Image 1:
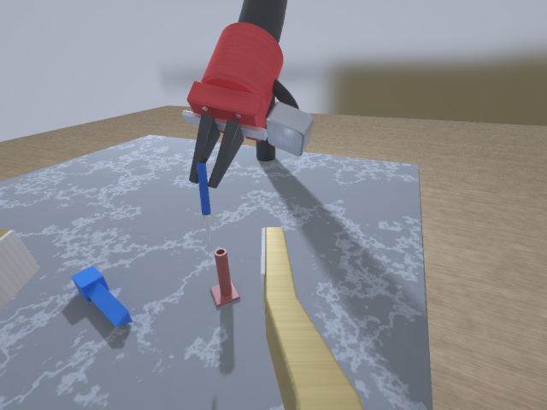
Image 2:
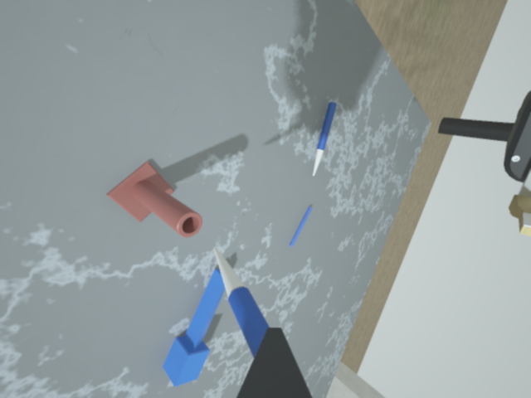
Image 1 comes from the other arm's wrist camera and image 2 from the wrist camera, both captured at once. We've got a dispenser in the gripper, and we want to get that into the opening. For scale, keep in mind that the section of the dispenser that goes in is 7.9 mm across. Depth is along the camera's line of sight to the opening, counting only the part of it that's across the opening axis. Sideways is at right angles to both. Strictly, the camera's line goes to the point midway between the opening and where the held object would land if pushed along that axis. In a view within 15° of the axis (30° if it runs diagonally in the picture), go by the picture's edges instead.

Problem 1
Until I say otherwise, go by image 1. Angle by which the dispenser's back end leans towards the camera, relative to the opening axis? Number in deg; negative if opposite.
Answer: -18

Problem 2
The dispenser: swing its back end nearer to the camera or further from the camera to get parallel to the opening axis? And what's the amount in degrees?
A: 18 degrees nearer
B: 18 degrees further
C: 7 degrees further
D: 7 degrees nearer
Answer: A

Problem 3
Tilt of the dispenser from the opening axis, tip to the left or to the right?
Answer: Left

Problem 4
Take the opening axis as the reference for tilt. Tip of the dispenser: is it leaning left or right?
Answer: Left.

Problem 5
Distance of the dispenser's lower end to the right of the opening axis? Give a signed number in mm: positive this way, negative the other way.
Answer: -9.5

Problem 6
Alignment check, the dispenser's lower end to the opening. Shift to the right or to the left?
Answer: Right
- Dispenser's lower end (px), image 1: [209, 242]
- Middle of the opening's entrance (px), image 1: [220, 251]
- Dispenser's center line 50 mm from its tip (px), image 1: [204, 194]
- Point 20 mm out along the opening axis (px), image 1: [218, 236]
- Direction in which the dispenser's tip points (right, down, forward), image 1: [0.06, 0.98, 0.20]
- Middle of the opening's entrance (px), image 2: [190, 225]
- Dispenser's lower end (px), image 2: [215, 249]
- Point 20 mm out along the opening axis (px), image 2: [213, 242]
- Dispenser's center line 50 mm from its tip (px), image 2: [260, 338]
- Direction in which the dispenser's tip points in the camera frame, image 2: [-0.47, -0.45, 0.76]
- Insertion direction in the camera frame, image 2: [-0.71, -0.33, 0.62]
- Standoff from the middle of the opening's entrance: 14.4 mm
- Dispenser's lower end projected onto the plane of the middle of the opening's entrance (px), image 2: [199, 237]
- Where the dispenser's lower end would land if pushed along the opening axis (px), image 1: [211, 254]
